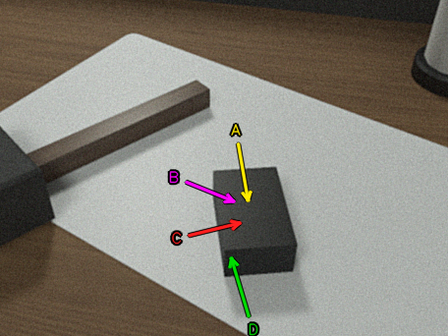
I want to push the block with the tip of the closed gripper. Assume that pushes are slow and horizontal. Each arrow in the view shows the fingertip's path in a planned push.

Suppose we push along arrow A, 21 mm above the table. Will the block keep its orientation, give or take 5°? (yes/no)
yes
